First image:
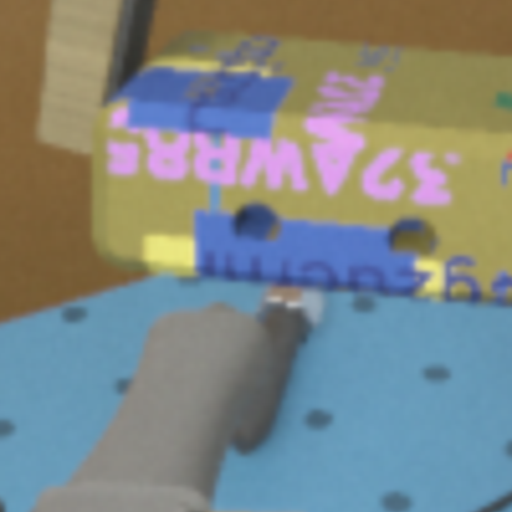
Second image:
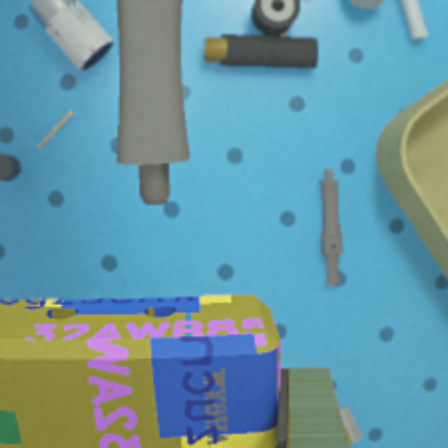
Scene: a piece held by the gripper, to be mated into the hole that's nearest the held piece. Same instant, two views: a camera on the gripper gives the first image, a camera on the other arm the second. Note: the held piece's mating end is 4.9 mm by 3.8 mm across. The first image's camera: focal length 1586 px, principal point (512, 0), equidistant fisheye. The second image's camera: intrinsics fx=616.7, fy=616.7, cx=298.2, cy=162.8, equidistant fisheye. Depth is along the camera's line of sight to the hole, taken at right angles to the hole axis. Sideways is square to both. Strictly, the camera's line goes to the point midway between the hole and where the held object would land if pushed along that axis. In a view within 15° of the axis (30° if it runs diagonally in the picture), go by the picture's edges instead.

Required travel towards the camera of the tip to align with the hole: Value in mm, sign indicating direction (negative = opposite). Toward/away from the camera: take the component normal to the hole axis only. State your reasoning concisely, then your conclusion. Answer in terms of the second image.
The second image: tip at (155, 202), hole at (160, 310)
The first image: tip at (223, 321), hole at (256, 226)
Let g be the gap along the axis, d the offset away from the second image's camera, and s the offset to the right in the second image
s ≈ 0.3 mm
In the second image it looks 17.2 mm out along the axis: 0.91 g + 0.42 d = 17.2
In the first image it looks 9.6 mm out along the axis: 0.38 g + 0.82 d + 0.42 s = 9.6
Solving: g = 17.3 mm, d = 3.6 mm
Answer: 3.6
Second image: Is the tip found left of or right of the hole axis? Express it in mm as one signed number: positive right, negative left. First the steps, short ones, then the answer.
Tip at (155, 202), hole at (160, 310)
Gap along the axis ≈ 17.3 mm
Pushed straight in, it lands at (161, 301)
Its miss has a component of 2.0 px right
Scale that way ≈ 6.01 px/mm
Offset = 2.0 / 6.01 = 0.3 mm
Answer: 0.3
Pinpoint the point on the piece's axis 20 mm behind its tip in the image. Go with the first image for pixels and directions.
(180, 413)
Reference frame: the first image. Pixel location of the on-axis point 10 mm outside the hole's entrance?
(239, 260)
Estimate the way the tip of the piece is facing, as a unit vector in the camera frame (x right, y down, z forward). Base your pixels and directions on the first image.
[0.01, -0.20, 0.98]
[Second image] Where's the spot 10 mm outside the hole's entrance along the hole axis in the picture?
(156, 253)
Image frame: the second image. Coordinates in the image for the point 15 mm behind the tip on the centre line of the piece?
(151, 108)
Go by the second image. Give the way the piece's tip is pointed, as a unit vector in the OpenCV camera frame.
[0.00, 0.98, 0.21]
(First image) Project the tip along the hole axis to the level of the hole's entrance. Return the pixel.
(254, 257)
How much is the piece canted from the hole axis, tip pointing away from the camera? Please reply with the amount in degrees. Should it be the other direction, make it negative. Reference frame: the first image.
0
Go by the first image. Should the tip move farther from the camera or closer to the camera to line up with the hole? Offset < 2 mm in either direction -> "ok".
closer
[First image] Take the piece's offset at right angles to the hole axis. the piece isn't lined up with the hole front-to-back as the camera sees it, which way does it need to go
forward, toward the camera
